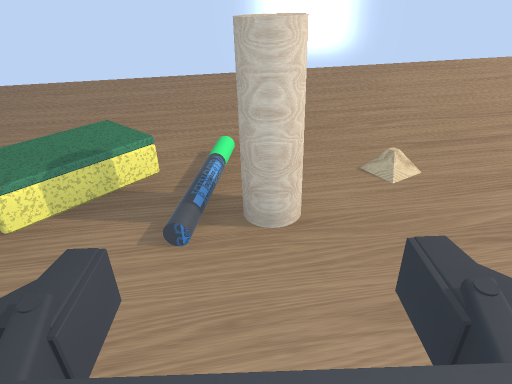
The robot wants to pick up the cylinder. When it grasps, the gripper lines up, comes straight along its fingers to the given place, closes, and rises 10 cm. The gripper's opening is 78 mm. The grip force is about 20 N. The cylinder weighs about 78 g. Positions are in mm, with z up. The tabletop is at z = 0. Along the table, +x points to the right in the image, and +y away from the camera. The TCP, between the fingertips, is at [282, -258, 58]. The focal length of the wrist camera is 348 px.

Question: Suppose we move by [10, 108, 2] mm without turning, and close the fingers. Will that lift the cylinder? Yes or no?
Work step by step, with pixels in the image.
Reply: Open fingertips: [202, 133] and [346, 128]
Their height above the table: 60 mm
Way in: clear.
The fingers overlap it by 5 mm from their tips.
They meet a corner or a slope.
That's too steep for friction to hold.
Answer: No
